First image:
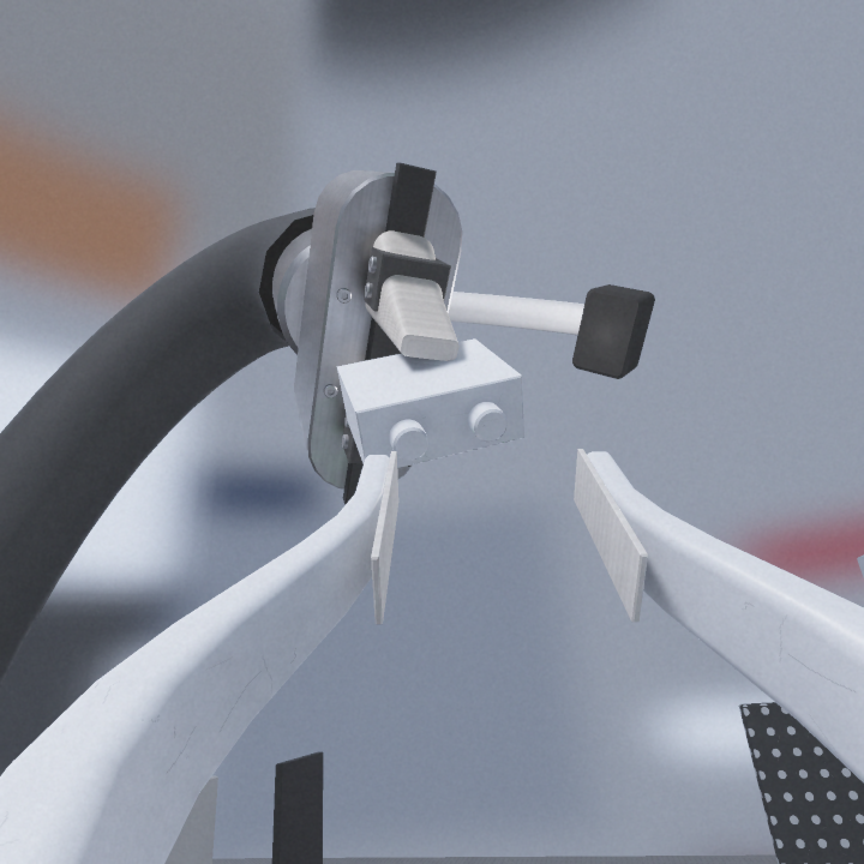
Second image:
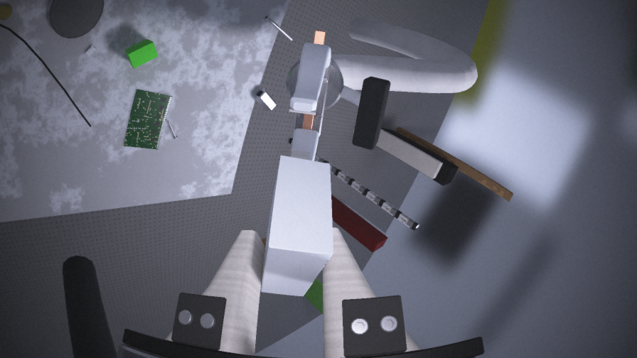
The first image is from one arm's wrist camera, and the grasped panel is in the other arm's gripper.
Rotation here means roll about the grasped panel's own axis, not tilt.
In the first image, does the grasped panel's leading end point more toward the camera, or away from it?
Toward
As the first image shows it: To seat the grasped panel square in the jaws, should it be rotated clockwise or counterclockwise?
Clockwise
